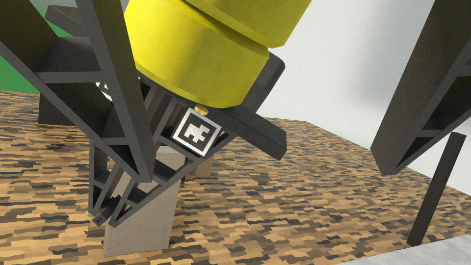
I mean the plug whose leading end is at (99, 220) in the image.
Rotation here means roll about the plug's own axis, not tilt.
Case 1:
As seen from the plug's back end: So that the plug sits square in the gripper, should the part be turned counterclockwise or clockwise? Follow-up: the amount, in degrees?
Clockwise, 18°
